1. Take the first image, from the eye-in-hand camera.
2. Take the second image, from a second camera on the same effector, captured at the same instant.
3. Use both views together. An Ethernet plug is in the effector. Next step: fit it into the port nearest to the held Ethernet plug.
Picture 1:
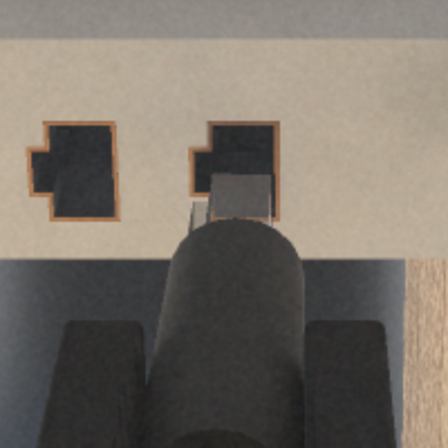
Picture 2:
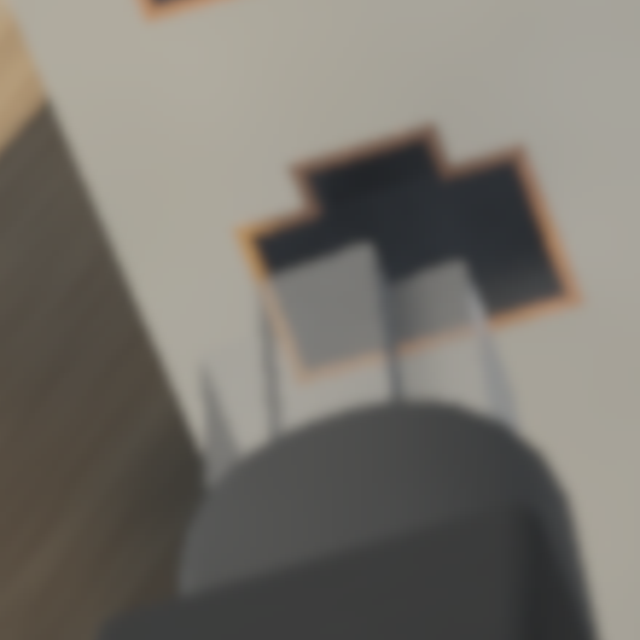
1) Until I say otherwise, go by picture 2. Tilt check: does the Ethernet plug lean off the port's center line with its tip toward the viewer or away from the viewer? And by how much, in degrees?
4° away
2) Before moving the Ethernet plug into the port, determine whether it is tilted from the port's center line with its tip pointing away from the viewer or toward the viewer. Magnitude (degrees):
4° away
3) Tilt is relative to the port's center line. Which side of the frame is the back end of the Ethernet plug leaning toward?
Right
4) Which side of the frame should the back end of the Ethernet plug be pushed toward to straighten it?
Left
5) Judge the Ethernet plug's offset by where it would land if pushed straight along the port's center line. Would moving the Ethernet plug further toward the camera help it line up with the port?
Yes
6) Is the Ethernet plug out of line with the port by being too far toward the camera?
No
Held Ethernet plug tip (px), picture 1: [242, 221]
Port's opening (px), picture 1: [243, 171]
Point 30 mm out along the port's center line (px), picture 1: [235, 330]
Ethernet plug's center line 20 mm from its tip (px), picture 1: [234, 307]
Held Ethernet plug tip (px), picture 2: [357, 369]
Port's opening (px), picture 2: [409, 265]
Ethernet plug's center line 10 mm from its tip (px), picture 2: [372, 491]
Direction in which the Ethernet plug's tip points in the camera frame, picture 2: [-0.12, -0.32, 0.94]
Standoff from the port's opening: 7.4 mm
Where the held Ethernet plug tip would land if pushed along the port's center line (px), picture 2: [367, 278]
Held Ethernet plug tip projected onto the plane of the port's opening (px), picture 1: [244, 186]
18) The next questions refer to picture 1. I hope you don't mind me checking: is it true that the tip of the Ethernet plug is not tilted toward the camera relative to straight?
Yes
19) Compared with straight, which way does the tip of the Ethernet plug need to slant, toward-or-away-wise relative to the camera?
Toward the camera
